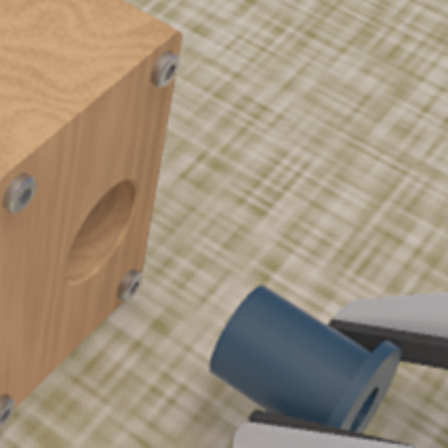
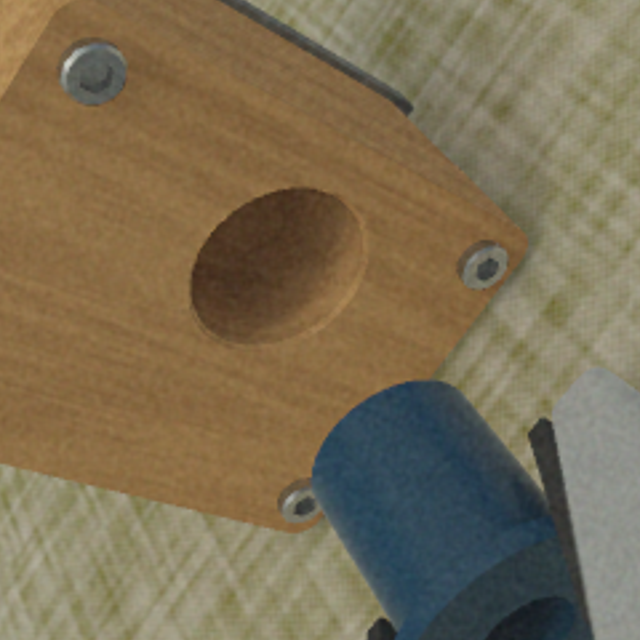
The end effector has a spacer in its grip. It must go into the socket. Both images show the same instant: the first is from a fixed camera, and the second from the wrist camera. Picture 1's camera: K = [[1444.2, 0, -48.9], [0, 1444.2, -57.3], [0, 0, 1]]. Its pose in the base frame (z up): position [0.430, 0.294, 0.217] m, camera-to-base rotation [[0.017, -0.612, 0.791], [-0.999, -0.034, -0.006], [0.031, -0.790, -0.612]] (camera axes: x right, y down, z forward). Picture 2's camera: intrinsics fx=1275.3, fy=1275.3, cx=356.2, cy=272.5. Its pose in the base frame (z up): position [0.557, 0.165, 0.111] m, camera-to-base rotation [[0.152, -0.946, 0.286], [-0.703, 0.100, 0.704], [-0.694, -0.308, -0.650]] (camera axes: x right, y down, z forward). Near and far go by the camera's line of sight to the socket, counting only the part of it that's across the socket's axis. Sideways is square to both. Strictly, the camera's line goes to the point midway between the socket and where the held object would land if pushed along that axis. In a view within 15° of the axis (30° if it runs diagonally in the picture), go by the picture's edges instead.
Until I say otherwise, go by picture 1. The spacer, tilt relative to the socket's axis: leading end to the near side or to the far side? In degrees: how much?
0°

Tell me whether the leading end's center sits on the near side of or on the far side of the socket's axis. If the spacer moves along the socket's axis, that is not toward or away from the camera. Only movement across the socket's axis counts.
Near side

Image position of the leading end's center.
(238, 329)

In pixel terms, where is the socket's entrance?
(103, 232)

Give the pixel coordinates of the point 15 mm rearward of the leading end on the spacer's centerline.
(321, 383)

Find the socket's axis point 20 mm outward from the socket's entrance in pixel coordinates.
(201, 297)

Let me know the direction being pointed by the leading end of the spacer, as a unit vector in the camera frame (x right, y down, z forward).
[-0.75, -0.42, 0.51]

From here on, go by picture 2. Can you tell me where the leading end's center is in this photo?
(394, 452)

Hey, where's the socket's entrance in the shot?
(281, 272)

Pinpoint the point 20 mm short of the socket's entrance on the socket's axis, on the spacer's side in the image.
(364, 388)

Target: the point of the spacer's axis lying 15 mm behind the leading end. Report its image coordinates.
(478, 571)

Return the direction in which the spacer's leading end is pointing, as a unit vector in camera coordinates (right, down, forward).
[-0.44, -0.54, 0.72]

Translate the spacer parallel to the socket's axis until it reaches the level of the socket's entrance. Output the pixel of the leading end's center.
(273, 281)

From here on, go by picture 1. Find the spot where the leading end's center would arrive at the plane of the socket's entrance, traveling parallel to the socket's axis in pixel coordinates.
(98, 236)
